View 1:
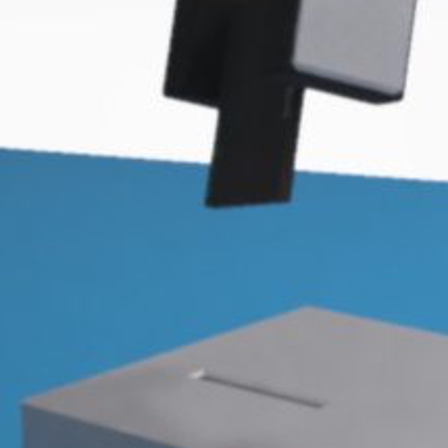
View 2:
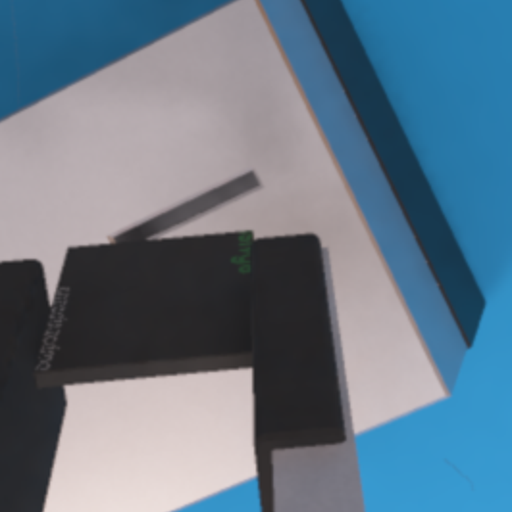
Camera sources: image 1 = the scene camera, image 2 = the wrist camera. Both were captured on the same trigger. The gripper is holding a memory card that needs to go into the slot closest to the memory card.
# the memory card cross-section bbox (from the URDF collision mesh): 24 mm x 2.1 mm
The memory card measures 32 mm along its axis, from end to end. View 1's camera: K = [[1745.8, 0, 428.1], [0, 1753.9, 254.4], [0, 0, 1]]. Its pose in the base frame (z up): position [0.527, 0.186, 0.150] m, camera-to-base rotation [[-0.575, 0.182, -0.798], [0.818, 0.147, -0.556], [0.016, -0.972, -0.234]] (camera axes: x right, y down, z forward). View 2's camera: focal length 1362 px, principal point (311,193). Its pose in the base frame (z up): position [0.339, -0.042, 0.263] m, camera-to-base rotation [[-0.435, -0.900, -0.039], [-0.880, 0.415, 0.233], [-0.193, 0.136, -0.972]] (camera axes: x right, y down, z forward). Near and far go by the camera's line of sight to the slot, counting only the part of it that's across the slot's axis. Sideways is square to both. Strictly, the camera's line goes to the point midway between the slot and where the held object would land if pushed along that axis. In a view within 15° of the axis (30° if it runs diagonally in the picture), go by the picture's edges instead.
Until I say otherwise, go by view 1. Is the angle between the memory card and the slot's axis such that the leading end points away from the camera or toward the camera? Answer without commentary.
Toward

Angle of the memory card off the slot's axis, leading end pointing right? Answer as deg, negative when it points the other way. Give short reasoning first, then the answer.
Leading end at (245,205)
10 mm back along its center line: (254,138)
If it were straight, that would be at (244,138)
The difference has a component of 10.0 px right
At about 6.79 px/mm, that's 10.0 / 6.79 = 1.5 mm
Its rear end leans asin(1.5 / 10) = 9° that way, so its leading end points left
Answer: -9

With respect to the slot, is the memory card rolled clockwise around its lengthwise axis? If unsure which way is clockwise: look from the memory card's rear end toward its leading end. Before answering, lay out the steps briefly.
Across its leading end, its midline runs from (239,203) to (251,206)
Matched to the slot, that would run from (240,203) to (249,206)
So it's rolled about 23° clockwise
Answer: Yes

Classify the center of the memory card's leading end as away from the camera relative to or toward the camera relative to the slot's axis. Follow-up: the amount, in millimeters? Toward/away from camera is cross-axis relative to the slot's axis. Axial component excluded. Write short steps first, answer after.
View 1: leading end at (245,205), slot at (258,388)
View 2: leading end at (161,245), slot at (184,211)
Let g be the gap along the axis, d the offset away from view 1's camera, and s the offset to the right in view 1
s ≈ -1.8 mm
In view 1 it looks 27.1 mm out along the axis: 0.95 g + 0.31 d = 27.1
In view 2 it looks 2.4 mm across the axis (down is positive): 0.78 d + 0.63 s = 2.4
Solving: g = 27.0 mm, d = 4.5 mm
Answer: Away, 4.5 mm
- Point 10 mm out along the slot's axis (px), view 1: (258,324)
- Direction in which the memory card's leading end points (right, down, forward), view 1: [-0.13, 0.99, -0.10]
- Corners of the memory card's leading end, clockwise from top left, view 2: (67,246), (253,229), (254,243), (70,260)
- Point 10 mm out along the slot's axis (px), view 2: (164,222)
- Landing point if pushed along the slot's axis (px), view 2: (216,213)
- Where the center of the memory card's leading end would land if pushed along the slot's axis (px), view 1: (246,379)
